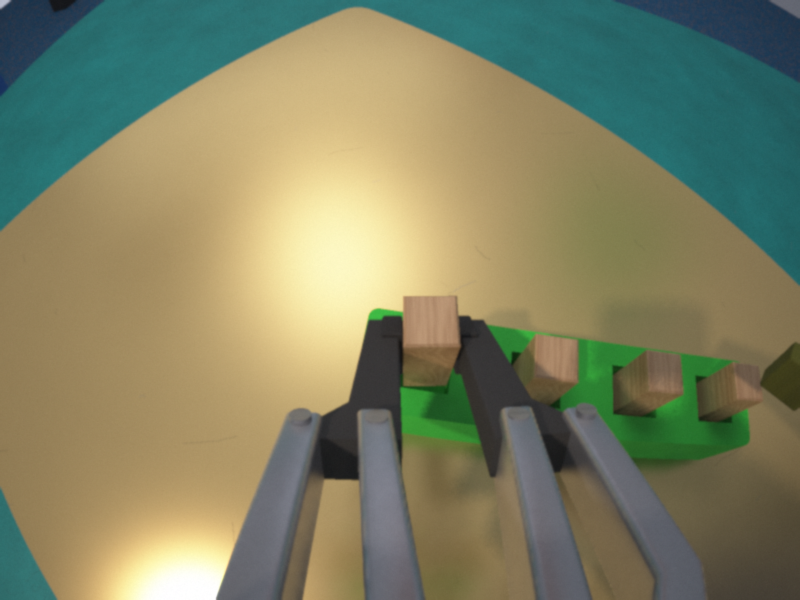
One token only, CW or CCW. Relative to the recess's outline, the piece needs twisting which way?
CW

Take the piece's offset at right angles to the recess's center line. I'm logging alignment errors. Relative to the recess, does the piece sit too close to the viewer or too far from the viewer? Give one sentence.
It sits too close to the viewer.

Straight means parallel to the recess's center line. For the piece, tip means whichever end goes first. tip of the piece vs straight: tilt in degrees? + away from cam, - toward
+2°

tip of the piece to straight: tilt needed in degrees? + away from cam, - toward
-2°
